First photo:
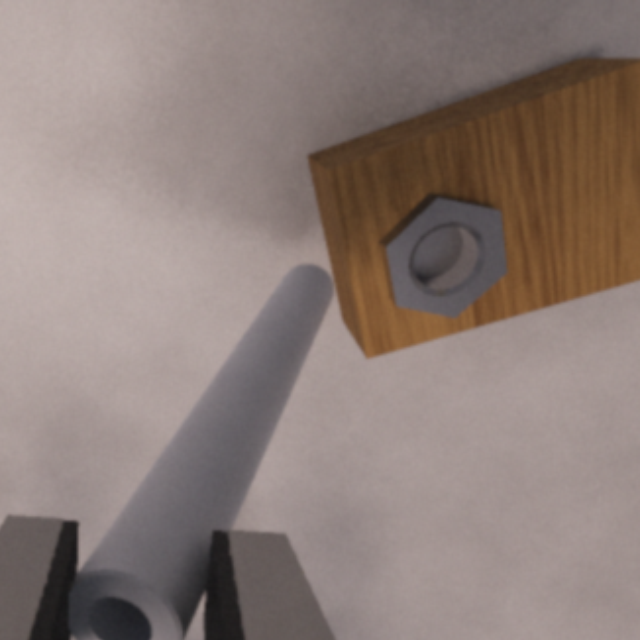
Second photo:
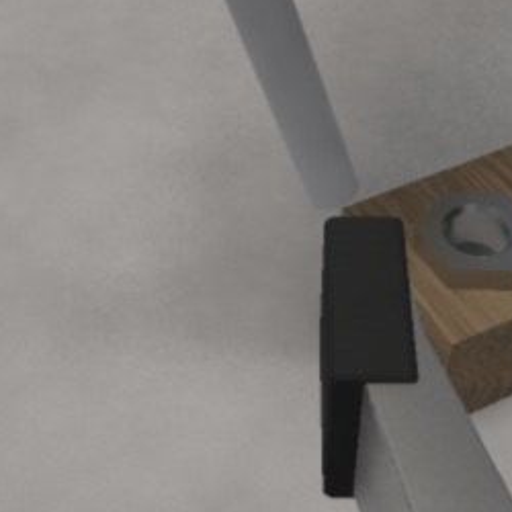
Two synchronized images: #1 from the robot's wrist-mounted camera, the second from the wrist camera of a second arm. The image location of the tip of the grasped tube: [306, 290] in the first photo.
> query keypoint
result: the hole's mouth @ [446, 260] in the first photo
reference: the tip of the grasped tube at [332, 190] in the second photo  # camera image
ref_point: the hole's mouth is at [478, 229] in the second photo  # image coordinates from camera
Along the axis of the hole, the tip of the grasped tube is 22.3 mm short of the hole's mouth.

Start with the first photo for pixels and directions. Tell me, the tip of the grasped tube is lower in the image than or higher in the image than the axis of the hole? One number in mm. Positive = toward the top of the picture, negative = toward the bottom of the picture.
-2.9
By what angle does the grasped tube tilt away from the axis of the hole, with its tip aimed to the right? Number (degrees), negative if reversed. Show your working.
Tip at [306, 290]
50 mm back along its center line: [269, 357]
If it were straight, that would be at [347, 362]
The difference has a component of 76.8 px to the left
At about 5.26 px/mm, that's 76.8 / 5.26 = 14.6 mm
Its back end leans asin(14.6 / 50) = 17° that way, so its tip points to the right
Final answer: +17
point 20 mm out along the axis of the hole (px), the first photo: [473, 279]
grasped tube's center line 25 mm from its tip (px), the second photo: [304, 116]
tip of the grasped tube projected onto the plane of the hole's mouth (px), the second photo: [330, 253]
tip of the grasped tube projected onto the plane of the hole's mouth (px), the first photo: [293, 268]
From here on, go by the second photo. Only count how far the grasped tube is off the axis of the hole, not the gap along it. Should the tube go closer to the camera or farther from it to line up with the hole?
Farther
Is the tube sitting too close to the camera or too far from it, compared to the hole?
Too close
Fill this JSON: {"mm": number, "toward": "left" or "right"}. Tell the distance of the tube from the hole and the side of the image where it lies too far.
{"mm": 38.0, "toward": "left"}
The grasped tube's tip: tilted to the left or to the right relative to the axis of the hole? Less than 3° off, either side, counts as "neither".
right
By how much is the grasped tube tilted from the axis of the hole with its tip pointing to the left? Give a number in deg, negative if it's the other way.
-16
